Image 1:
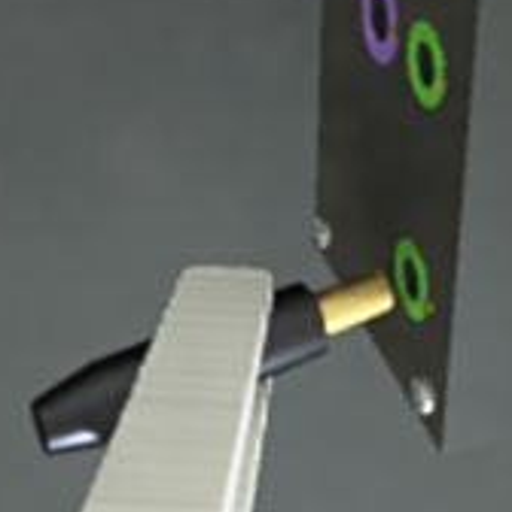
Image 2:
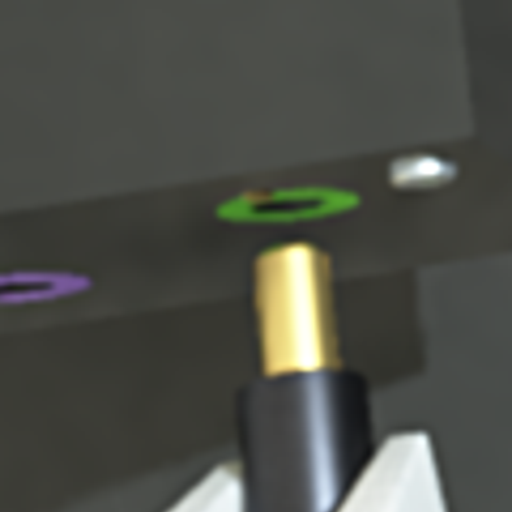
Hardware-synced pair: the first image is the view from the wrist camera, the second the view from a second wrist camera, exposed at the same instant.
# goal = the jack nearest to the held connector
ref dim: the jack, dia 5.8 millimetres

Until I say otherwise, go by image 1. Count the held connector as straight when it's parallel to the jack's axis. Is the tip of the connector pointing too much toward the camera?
No

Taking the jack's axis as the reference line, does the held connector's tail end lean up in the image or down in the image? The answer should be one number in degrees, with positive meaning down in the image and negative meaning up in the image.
10

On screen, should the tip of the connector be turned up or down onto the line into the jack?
down

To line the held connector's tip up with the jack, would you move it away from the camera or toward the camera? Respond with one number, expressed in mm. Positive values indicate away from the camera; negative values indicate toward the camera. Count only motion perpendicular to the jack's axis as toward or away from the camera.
0
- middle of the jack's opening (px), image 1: [411, 279]
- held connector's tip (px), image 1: [385, 287]
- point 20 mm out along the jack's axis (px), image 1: [261, 309]
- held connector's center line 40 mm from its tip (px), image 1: [78, 412]
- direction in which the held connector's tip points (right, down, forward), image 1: [0.82, -0.22, 0.52]
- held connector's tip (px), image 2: [290, 252]
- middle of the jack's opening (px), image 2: [288, 205]
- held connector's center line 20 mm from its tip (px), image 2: [313, 506]
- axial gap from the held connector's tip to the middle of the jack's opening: 4 mm
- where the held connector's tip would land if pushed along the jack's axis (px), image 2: [285, 204]
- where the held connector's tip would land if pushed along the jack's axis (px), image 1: [413, 281]
